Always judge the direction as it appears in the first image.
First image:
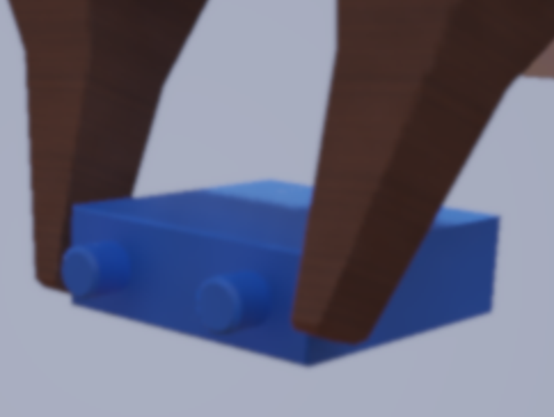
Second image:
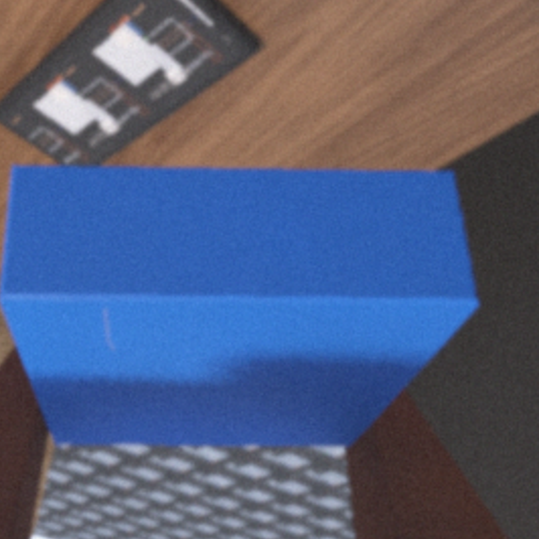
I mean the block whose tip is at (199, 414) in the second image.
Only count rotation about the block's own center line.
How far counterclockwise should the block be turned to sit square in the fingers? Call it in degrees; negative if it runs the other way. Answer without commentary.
4
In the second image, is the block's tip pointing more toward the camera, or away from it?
away
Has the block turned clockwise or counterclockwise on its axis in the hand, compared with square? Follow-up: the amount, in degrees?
clockwise, 4°
